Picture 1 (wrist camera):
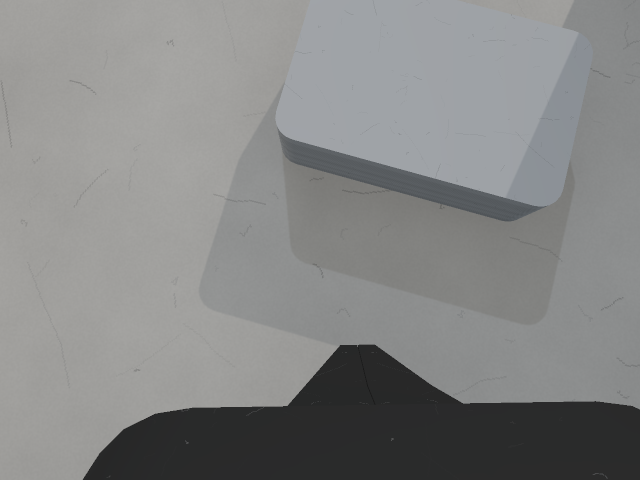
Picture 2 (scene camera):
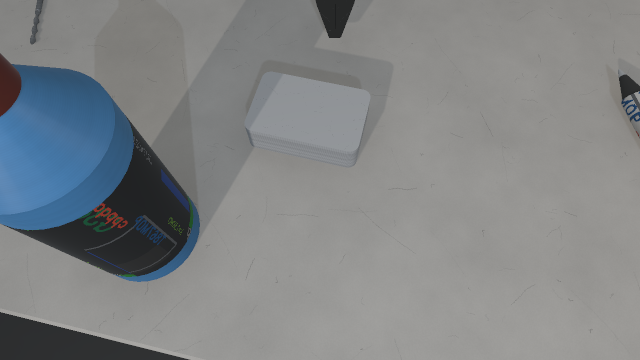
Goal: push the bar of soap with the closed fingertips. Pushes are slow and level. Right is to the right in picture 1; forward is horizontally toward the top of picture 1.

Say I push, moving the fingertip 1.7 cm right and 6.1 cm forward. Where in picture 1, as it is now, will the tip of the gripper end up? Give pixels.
[415, 144]

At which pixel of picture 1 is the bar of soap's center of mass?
[426, 101]

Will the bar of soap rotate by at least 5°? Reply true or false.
false

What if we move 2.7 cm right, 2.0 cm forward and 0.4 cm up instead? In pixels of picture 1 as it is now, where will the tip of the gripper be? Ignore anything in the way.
[460, 290]

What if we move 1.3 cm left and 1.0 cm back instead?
[309, 404]

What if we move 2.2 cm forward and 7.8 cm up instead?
[406, 247]

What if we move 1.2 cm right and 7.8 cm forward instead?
[394, 85]
